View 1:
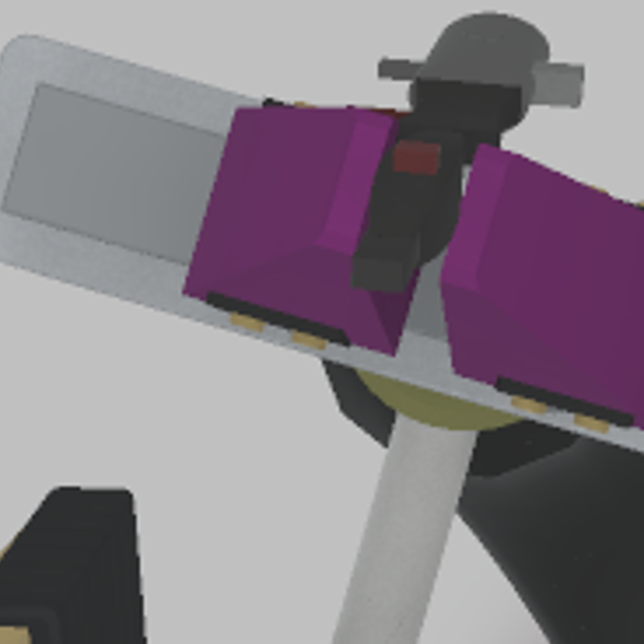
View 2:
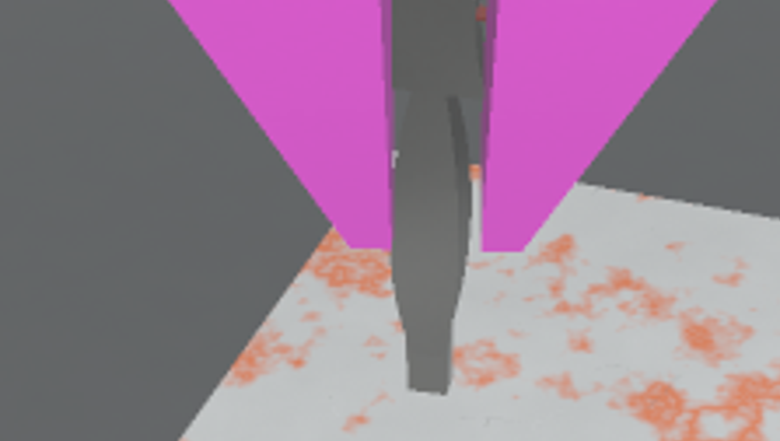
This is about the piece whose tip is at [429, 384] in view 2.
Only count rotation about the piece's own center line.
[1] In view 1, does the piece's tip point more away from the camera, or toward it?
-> Toward
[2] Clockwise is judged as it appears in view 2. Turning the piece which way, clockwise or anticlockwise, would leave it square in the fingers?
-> Anticlockwise
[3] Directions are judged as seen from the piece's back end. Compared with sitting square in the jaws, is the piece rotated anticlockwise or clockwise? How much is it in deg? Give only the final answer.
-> 12 degrees clockwise
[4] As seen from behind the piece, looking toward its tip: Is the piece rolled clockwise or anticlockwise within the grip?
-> Clockwise
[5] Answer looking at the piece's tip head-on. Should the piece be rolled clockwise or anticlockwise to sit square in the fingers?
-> Clockwise
